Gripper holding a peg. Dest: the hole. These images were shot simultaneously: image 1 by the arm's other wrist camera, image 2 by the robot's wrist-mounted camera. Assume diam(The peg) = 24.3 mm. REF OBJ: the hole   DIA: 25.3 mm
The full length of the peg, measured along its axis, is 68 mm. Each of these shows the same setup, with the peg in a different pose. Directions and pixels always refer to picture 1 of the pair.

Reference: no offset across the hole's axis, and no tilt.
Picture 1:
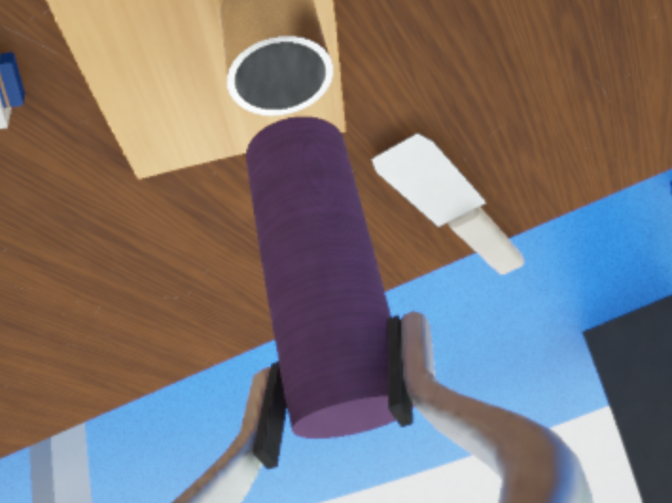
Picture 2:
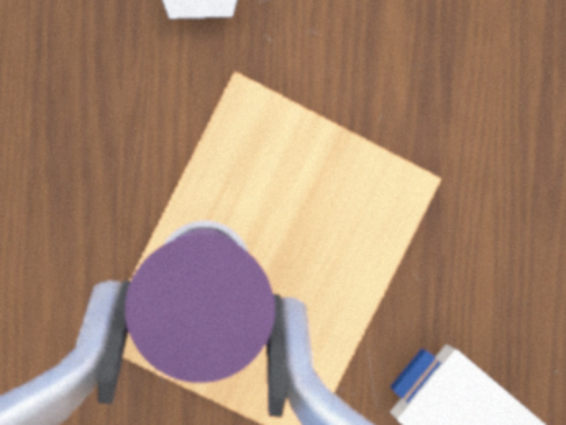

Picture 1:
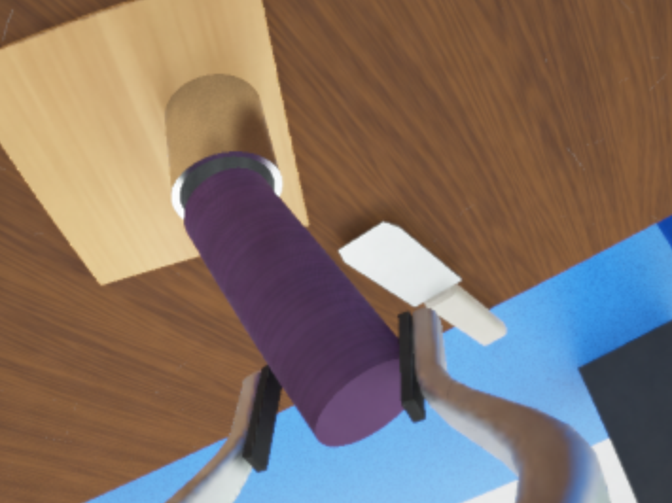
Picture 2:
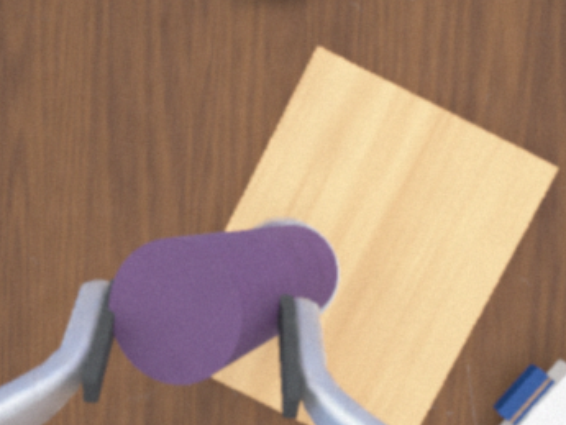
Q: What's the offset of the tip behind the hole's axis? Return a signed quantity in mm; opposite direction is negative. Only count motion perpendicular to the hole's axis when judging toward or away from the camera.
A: 2
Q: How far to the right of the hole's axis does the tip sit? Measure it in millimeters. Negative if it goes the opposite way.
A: -1
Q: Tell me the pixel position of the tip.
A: [227, 209]
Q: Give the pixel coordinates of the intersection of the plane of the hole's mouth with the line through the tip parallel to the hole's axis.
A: [225, 197]

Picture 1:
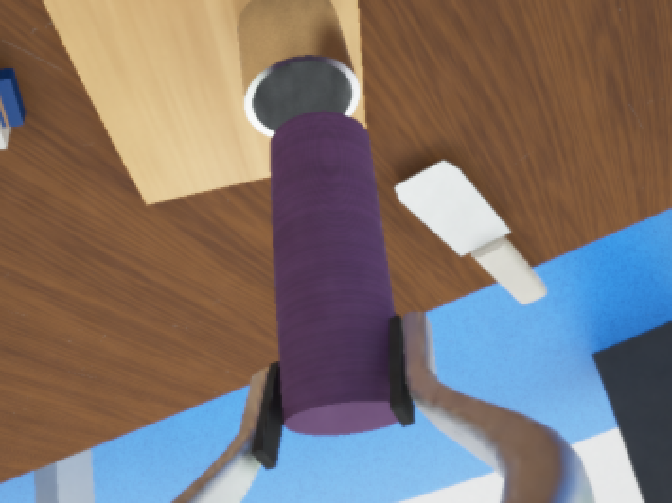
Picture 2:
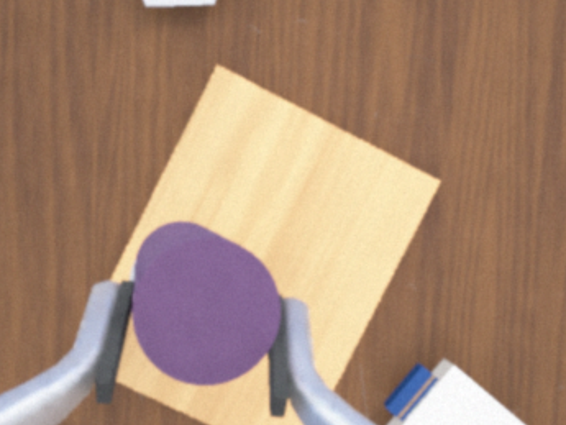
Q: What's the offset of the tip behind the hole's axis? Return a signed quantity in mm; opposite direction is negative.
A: 5
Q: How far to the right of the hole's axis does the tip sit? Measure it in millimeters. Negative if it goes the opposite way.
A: 2
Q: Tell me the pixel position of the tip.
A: [319, 145]
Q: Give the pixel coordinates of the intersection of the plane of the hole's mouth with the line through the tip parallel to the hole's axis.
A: [312, 113]

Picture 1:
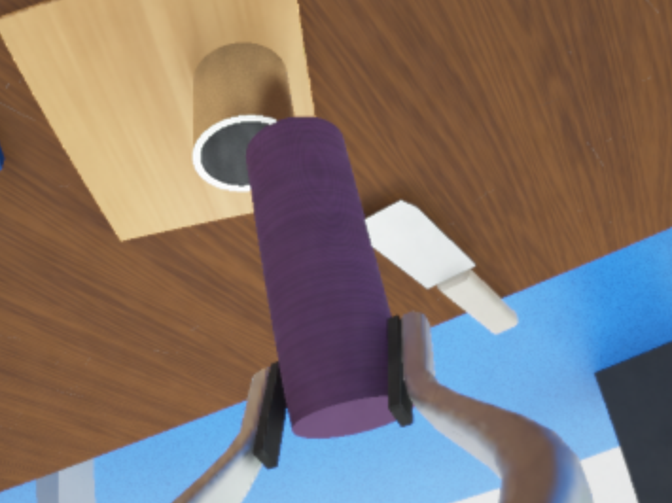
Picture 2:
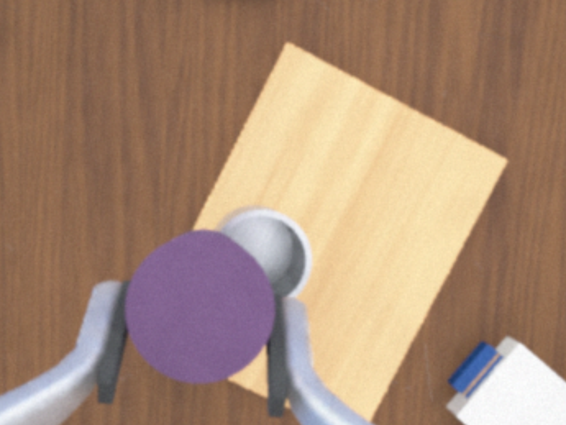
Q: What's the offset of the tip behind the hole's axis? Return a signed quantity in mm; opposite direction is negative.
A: -10
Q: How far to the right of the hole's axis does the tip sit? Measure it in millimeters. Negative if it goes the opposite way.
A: 12
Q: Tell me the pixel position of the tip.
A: [295, 151]
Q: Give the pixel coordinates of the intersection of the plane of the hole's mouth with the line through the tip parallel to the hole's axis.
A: [290, 121]

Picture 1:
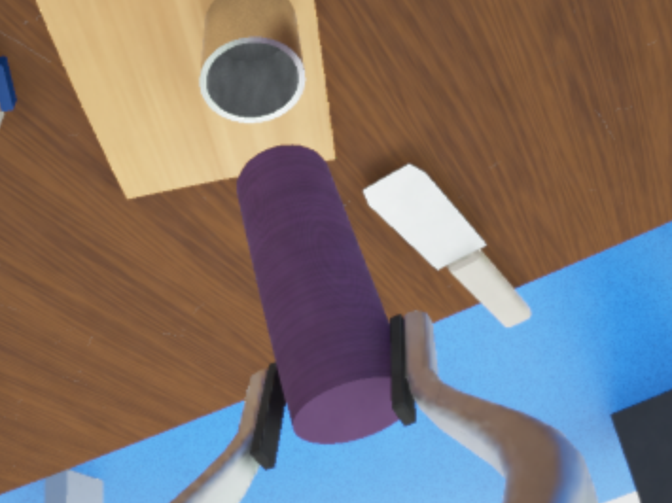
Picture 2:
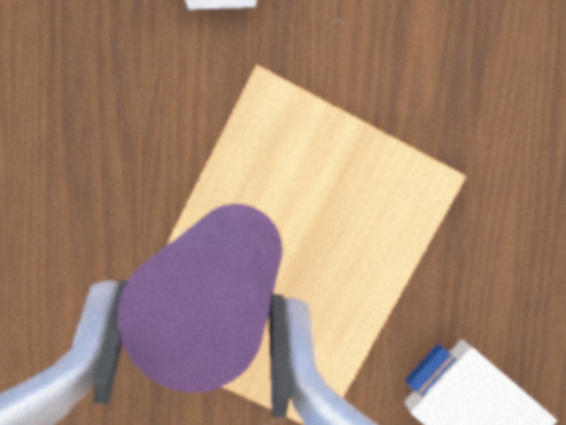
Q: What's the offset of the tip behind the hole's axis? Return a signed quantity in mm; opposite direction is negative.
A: 14
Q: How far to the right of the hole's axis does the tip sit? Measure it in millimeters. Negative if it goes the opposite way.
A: 6
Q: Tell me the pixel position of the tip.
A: [283, 182]
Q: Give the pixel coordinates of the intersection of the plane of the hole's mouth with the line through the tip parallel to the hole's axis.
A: [277, 118]
